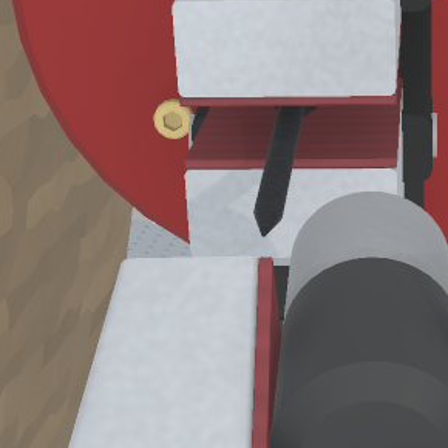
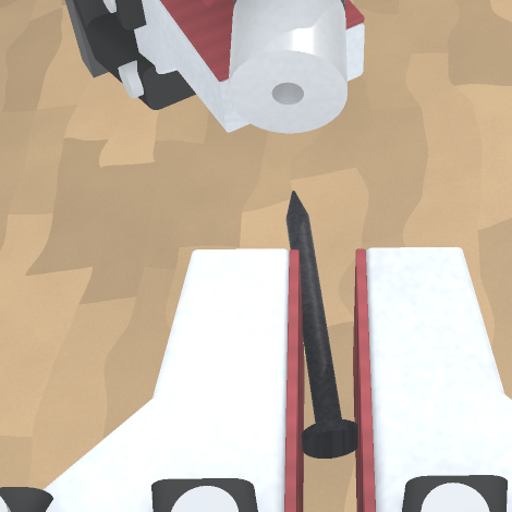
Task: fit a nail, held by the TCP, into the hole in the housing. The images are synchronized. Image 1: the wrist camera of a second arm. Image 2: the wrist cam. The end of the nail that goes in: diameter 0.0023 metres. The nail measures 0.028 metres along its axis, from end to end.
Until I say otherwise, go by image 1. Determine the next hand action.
Swing the nail's rear end 2.3 degrees to the left and 7.6 degrees away from the viewer, pivoting on its tip. Shift the nail 7.9 mm to the right. Then slide it straight in.
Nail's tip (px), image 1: (263, 234)
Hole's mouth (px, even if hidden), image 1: (370, 266)
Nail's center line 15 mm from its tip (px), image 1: (282, 147)
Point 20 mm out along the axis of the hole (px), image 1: (368, 173)
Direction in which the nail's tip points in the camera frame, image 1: [-0.04, 0.50, -0.86]
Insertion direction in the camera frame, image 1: [0.01, 0.39, -0.92]
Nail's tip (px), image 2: (293, 191)
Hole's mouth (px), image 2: (287, 93)
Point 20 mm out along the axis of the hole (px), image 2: (284, 267)
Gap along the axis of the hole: 5.7 mm
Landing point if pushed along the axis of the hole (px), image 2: (294, 147)
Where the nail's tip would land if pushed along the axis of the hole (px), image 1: (258, 264)
